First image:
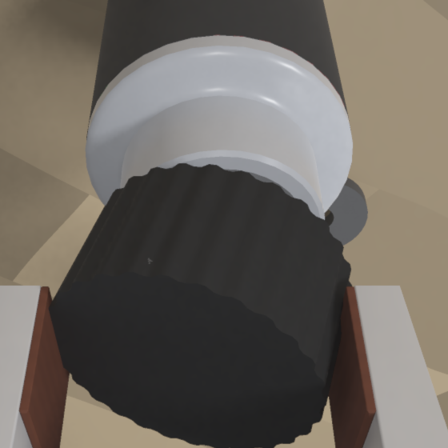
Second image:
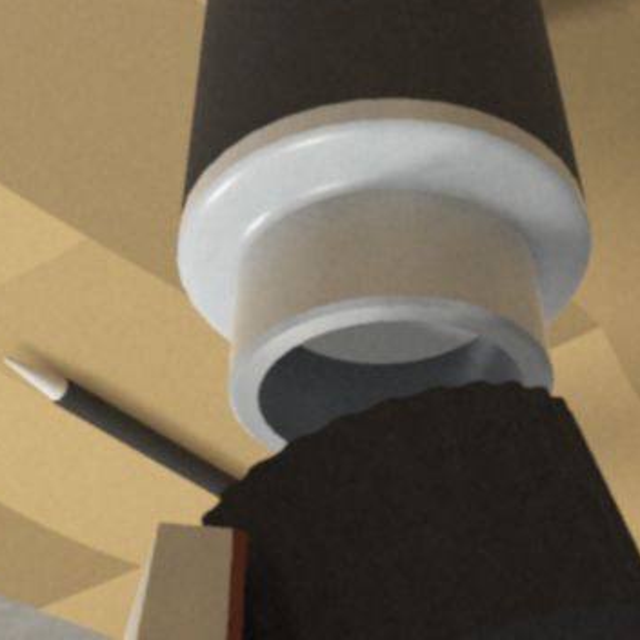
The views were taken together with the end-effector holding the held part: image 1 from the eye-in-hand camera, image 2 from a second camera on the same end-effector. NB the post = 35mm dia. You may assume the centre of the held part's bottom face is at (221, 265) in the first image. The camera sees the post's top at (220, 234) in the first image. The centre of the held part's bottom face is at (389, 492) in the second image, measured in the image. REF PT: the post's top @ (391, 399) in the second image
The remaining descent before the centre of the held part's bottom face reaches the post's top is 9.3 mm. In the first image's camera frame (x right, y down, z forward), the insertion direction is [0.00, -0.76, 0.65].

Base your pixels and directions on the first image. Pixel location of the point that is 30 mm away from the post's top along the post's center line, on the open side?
(224, 385)

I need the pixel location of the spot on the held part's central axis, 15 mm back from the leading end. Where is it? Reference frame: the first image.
(193, 340)

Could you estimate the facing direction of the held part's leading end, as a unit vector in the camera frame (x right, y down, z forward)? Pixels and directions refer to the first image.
[0.29, -0.74, 0.61]

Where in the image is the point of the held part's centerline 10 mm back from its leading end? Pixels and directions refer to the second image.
(423, 588)

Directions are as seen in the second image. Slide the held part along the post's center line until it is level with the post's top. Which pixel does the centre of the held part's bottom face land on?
(386, 411)

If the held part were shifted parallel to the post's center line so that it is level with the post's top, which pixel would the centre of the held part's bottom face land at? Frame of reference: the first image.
(220, 224)

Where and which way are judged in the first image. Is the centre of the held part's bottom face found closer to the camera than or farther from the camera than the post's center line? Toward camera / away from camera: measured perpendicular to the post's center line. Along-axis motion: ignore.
closer

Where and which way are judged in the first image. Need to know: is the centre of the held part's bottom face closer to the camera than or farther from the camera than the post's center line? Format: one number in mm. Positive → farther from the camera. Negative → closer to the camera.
-2.5

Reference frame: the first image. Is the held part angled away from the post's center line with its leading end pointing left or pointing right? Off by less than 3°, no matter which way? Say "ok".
right

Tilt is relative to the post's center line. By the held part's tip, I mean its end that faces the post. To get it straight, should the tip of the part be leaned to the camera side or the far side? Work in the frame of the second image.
Lean it 5° to the far side.

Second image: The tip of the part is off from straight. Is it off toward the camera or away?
toward
